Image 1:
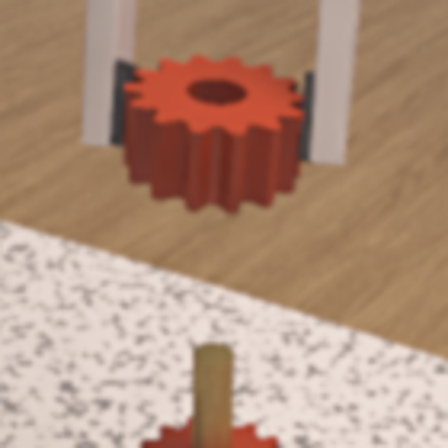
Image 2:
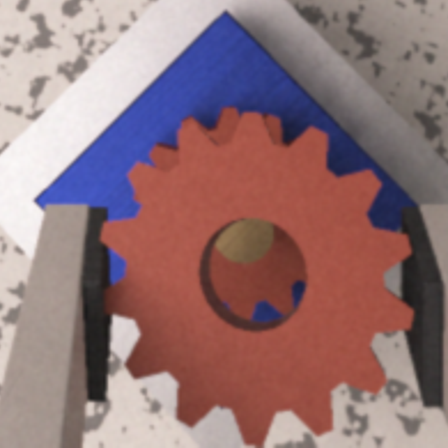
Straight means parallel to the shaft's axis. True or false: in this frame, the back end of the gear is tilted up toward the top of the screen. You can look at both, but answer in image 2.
True

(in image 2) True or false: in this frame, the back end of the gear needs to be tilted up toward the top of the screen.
False

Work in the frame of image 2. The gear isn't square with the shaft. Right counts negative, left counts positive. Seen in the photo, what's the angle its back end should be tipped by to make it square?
-4.9°

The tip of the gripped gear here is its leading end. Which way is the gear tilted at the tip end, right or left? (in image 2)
Right

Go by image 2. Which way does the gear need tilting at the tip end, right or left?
Left
